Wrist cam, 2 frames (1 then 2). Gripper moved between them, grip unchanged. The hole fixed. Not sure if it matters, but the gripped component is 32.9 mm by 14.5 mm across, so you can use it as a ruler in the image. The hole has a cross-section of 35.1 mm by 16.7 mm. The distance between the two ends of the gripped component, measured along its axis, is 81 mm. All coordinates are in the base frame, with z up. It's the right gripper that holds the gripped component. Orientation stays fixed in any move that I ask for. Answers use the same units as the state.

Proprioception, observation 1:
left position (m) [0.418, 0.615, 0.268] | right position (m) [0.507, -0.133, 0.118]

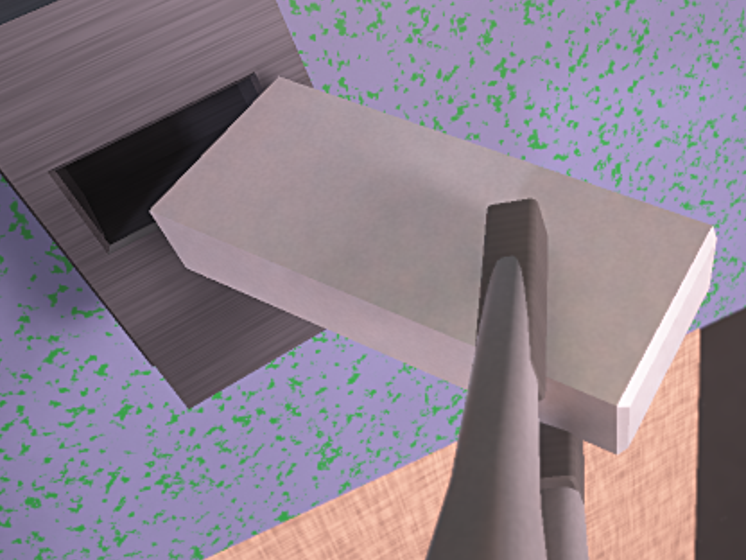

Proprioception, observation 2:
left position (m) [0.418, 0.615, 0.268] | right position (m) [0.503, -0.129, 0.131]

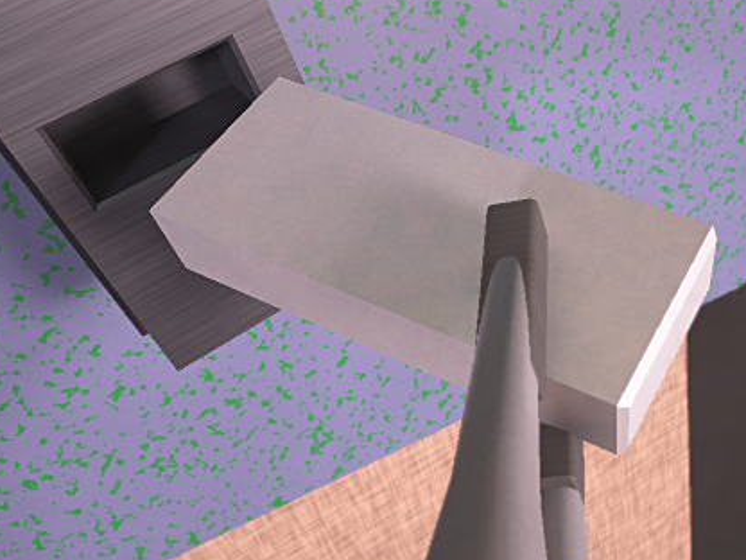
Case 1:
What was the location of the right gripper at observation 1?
[0.507, -0.133, 0.118]
